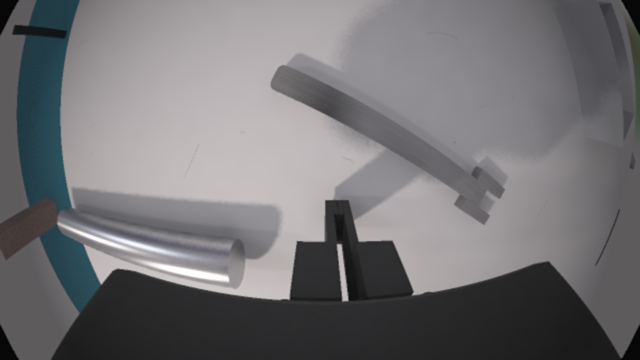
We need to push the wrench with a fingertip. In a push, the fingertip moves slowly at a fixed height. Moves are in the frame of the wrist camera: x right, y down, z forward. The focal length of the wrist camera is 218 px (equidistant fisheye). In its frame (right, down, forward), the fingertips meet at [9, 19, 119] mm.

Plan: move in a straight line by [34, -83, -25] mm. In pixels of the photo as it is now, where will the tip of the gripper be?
[404, 55]

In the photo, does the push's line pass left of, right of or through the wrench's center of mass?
Left of it

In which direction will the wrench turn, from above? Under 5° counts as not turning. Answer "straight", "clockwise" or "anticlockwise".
clockwise

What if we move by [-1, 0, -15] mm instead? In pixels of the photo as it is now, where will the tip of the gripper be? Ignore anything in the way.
[335, 219]

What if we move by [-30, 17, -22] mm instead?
[274, 256]
